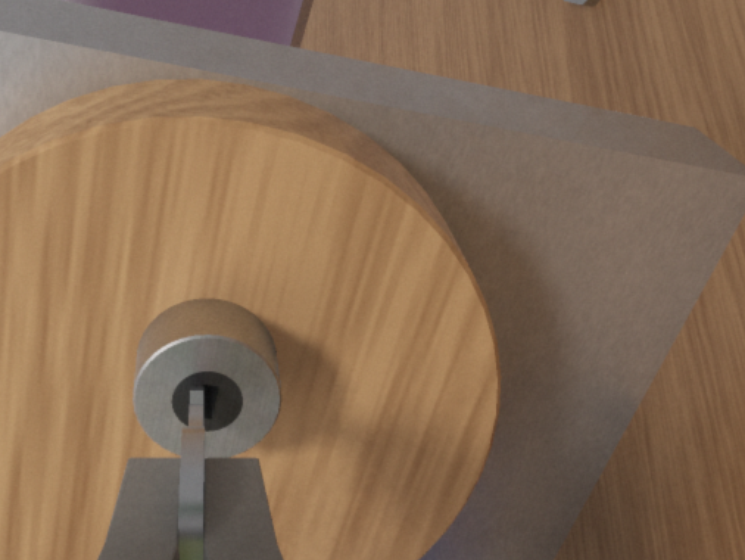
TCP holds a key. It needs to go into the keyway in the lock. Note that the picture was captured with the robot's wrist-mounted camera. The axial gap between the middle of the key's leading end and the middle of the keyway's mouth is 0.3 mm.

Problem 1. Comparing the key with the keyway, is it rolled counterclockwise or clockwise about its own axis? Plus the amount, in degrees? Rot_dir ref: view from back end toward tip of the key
Counterclockwise, 11°

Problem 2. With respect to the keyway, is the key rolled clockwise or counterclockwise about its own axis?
Counterclockwise

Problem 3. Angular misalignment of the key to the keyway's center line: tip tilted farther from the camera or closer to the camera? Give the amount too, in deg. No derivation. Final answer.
Closer, 5°

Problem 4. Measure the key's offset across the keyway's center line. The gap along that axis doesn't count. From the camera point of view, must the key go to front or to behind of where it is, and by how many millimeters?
To behind, 2.3 mm

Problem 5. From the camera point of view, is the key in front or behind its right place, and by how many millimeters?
In front, 2.3 mm

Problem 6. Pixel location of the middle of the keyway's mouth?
(207, 401)

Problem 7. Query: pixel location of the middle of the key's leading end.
(197, 391)

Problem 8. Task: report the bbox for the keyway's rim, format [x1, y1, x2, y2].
[195, 384, 219, 419]

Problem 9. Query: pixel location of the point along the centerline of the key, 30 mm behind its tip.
(193, 517)

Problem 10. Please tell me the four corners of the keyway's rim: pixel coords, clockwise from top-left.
(202, 384), (219, 386), (211, 419), (195, 417)

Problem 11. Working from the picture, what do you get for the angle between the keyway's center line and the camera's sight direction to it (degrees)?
33°

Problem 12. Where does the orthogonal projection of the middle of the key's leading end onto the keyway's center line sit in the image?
(207, 402)

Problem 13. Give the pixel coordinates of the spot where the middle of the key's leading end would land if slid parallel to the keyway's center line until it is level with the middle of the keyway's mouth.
(197, 390)
